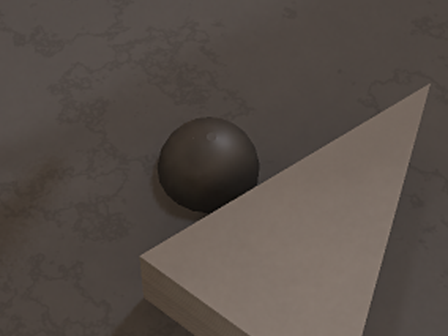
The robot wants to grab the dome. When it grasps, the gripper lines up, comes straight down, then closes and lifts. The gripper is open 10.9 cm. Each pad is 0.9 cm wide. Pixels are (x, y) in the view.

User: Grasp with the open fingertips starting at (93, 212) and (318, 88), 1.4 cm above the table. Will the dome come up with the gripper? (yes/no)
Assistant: no
